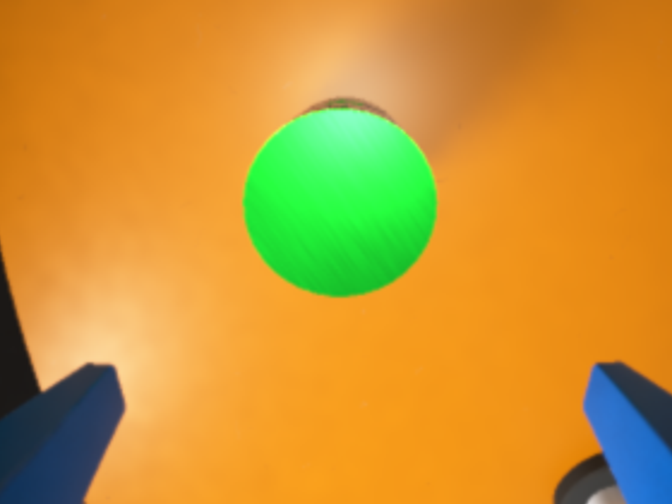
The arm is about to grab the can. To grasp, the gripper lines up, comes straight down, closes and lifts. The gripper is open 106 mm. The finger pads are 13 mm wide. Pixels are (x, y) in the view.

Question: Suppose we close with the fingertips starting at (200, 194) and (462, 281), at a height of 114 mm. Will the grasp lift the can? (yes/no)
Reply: no
